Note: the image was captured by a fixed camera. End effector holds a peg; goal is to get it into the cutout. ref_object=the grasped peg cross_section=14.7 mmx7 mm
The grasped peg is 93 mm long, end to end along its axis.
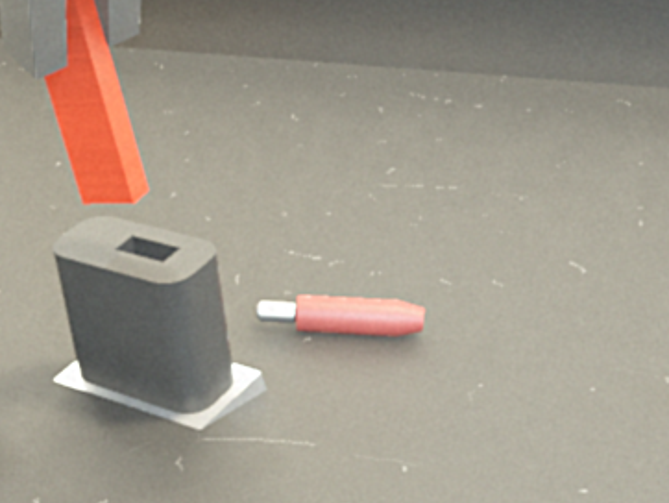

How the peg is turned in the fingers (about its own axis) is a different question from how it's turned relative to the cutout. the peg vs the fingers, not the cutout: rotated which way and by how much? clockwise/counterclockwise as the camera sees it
counterclockwise, 26°

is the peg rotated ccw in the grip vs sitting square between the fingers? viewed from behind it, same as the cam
yes

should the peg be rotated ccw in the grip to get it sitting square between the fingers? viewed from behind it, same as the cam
no

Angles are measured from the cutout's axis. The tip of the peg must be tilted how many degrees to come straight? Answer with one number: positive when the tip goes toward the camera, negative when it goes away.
-6°

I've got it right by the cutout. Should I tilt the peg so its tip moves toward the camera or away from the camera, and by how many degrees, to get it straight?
Tip away from the camera, 6°

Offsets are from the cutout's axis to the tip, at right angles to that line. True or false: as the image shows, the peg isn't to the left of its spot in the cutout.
False

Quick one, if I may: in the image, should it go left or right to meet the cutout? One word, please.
right

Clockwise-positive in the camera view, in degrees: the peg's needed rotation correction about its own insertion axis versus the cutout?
8°

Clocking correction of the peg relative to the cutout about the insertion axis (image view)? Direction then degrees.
CW 8 deg

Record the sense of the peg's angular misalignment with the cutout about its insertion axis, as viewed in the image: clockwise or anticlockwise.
anticlockwise

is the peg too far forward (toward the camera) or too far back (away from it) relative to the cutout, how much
too far back, 4 mm

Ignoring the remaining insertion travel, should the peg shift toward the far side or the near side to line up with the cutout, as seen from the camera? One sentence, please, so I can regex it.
It should shift toward the near side.

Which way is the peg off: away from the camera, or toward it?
away

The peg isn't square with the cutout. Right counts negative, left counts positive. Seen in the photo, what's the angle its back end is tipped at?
6°

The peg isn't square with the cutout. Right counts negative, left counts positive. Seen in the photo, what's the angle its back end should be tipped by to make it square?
-6°
